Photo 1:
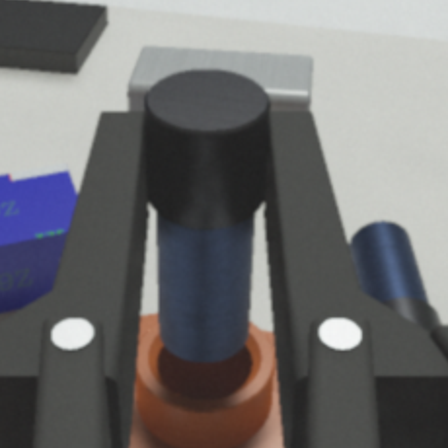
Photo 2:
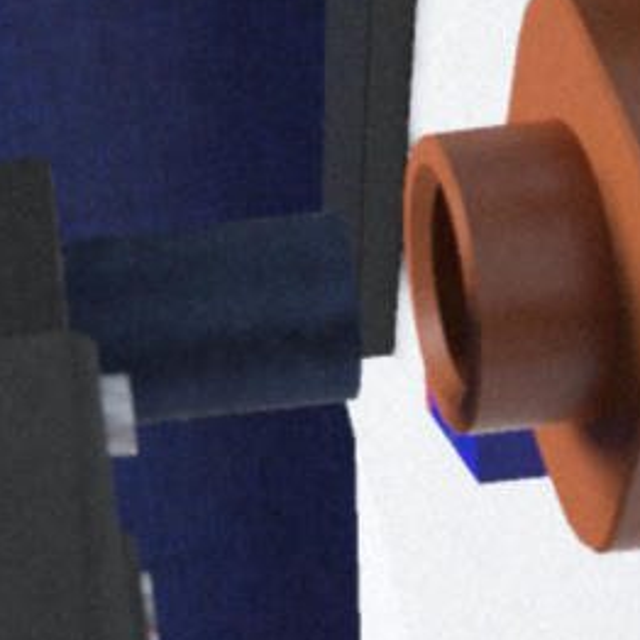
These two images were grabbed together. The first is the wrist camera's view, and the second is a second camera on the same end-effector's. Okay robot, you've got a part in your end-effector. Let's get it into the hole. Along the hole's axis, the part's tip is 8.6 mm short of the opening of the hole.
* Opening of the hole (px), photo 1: (204, 355)
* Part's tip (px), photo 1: (204, 328)
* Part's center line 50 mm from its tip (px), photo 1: (207, 99)
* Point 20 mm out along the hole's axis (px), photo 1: (205, 278)
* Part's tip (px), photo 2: (343, 305)
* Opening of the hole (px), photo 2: (437, 285)
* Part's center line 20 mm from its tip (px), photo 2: (121, 330)
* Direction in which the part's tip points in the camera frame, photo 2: [0.99, -0.11, -0.08]
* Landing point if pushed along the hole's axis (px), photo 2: (440, 293)
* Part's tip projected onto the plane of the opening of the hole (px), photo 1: (203, 360)
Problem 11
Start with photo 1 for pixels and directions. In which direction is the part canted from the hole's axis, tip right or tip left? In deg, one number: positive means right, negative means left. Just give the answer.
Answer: -0.5
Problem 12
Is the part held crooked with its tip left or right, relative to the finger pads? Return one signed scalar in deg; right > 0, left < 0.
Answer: -0.7
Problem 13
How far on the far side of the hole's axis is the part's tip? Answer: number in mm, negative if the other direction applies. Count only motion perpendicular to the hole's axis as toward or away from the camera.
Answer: -1.2
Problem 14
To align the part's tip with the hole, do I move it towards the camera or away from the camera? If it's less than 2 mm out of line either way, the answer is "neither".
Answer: neither
